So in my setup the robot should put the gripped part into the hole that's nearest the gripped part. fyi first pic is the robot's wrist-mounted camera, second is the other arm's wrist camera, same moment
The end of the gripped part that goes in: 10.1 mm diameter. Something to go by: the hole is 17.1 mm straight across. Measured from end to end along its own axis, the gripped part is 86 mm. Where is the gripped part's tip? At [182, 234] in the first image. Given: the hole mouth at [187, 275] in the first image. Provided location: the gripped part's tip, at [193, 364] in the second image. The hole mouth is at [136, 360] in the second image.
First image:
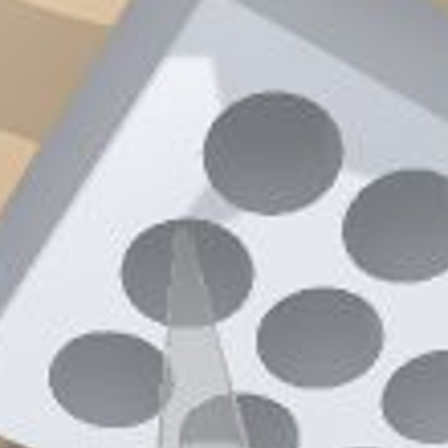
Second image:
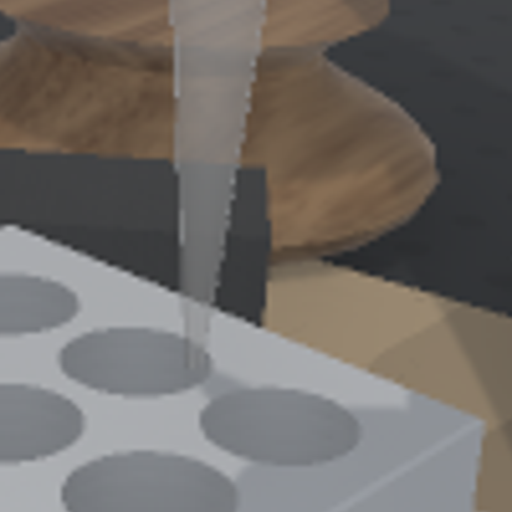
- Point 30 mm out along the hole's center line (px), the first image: [183, 429]
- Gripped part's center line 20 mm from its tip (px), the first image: [191, 328]
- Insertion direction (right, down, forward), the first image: [0.00, -0.46, 0.89]
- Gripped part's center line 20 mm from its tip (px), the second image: [204, 201]
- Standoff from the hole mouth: 0.02 cm
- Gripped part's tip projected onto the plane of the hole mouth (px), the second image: [193, 365]
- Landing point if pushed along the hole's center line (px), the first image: [182, 233]

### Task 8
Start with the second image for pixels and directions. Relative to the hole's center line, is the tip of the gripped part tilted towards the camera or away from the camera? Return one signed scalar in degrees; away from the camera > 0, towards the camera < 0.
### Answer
4

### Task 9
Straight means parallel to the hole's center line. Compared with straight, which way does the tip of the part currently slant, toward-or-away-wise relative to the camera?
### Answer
Away from the camera
